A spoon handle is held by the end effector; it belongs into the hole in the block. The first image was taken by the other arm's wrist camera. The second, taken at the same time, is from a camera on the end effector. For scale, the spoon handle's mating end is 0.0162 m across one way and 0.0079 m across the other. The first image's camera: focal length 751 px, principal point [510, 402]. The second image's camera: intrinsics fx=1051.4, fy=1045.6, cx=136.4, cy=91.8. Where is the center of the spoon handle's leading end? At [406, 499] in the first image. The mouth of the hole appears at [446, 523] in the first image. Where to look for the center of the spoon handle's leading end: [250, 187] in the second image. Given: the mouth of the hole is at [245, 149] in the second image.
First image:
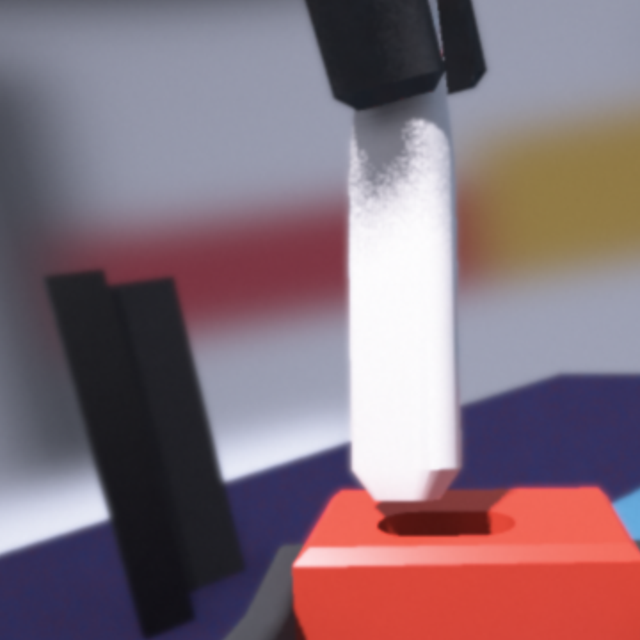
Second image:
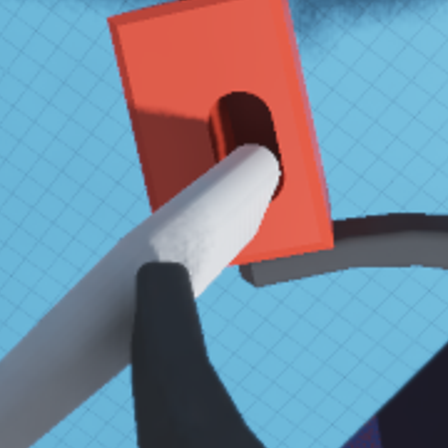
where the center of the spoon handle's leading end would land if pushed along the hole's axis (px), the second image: [252, 183]
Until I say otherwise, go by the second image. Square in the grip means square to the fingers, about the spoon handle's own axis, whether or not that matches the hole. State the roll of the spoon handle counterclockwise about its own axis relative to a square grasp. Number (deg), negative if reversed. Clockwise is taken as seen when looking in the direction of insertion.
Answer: -17.4
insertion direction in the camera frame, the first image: [-0.01, 0.98, 0.18]
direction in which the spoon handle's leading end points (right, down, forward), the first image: [0.03, 1.00, -0.07]
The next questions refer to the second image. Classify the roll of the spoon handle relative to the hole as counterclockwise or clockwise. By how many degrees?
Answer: clockwise, 34.6°
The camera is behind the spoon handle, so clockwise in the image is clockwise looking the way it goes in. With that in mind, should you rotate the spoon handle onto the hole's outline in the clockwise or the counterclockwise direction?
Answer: Rotate it in the counterclockwise direction.
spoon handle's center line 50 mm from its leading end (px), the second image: [115, 311]
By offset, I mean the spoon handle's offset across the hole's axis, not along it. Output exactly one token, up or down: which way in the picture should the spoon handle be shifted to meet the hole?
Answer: up
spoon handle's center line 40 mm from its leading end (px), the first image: [401, 202]
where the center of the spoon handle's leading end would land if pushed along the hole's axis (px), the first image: [406, 523]
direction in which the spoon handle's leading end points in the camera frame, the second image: [0.39, -0.19, 0.90]
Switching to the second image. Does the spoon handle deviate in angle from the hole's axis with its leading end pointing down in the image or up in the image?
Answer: up
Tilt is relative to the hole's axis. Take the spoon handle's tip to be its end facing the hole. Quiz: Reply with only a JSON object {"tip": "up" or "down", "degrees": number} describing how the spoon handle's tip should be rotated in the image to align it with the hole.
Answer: {"tip": "down", "degrees": 4.1}
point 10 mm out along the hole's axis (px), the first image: [445, 449]
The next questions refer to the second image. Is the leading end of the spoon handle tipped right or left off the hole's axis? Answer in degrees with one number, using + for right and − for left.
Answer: 13.7
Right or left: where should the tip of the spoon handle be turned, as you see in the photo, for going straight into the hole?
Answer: left
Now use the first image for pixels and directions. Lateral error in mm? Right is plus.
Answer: -5.3 mm
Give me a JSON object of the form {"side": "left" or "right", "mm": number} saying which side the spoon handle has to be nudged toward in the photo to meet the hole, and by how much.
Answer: {"side": "right", "mm": 5.3}
